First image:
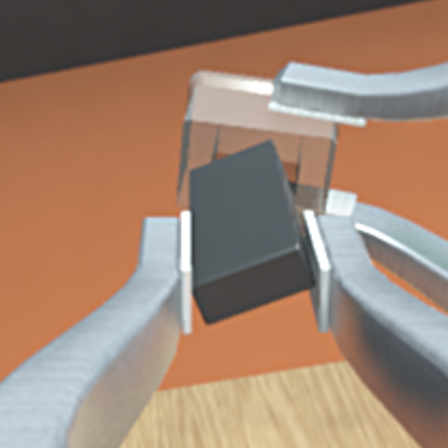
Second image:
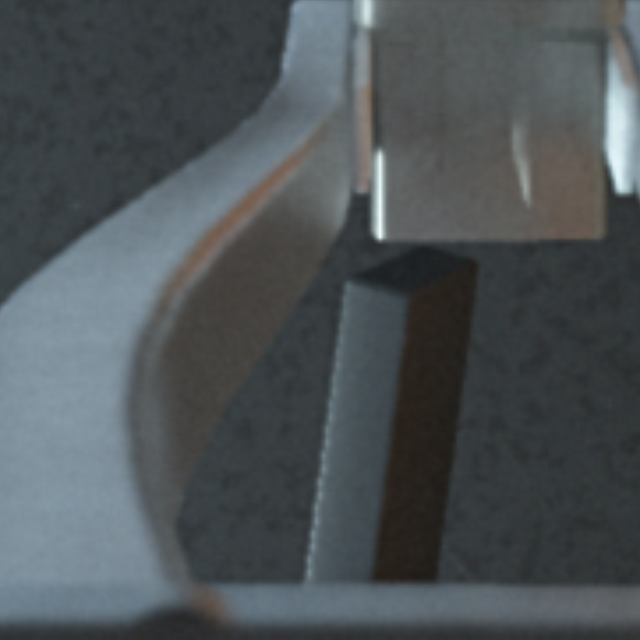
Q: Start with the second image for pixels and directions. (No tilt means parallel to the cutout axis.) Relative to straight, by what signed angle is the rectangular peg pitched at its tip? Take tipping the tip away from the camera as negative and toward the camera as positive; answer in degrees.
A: -8°

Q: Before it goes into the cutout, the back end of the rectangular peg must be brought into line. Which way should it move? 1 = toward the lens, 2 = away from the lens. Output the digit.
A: 2

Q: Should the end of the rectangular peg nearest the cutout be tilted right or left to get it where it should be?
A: left

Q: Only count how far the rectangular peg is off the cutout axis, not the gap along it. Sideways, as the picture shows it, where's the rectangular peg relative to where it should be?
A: Too far left

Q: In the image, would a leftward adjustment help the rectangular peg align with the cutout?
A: No

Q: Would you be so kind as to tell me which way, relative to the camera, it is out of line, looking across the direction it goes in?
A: Away from the camera

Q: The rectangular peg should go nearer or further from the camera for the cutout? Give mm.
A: Nearer, 3.0 mm.

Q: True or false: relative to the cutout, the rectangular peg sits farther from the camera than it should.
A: True
